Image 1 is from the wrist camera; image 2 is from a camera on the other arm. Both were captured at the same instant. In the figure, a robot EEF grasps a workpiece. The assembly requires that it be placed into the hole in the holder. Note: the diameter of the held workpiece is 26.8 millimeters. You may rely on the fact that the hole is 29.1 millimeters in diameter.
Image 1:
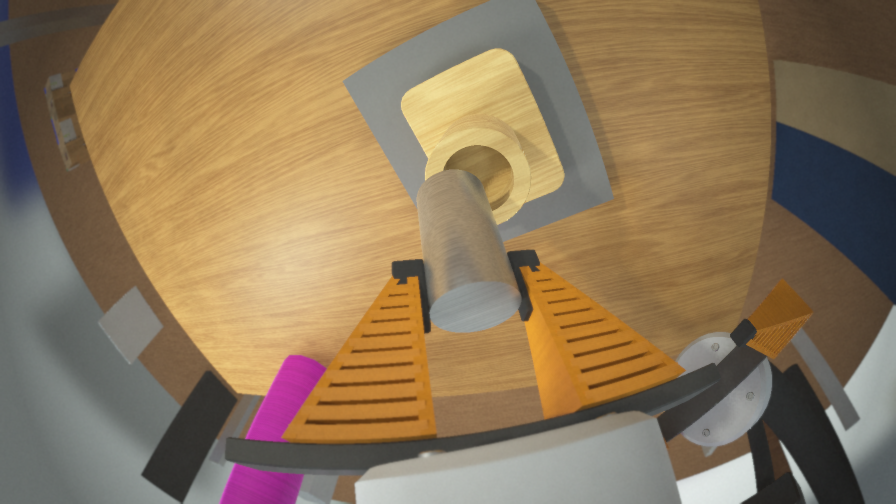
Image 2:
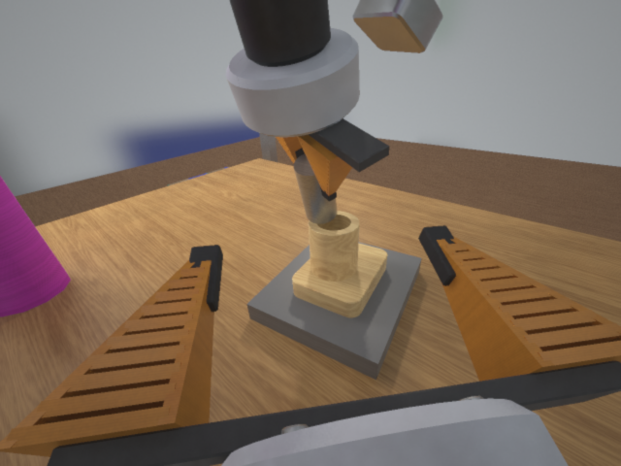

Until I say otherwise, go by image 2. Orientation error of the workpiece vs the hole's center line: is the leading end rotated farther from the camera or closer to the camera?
Farther

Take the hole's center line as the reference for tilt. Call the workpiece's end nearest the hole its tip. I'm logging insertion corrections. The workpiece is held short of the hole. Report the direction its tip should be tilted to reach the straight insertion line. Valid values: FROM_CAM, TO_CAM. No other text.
TO_CAM

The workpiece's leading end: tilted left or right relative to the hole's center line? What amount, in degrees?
Right, 6°

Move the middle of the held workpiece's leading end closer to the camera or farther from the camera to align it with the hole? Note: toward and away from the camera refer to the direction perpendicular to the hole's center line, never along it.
Closer

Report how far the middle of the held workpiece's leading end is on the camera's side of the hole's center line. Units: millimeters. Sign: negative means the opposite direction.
-5

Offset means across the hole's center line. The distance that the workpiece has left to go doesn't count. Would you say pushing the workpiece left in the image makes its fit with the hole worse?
Yes

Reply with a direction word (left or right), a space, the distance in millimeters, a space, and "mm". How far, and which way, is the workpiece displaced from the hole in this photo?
left 10 mm
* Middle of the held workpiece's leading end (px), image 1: (450, 198)
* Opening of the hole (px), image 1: (477, 180)
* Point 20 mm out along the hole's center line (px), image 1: (476, 198)
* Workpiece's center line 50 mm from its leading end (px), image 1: (475, 307)
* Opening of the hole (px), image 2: (333, 221)
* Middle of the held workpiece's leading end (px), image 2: (321, 211)
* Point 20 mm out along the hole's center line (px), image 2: (333, 199)
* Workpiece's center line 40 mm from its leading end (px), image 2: (314, 175)
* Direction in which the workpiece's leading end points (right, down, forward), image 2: [0.16, 0.61, 0.77]
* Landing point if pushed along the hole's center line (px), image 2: (321, 219)
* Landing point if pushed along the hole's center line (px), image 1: (452, 191)
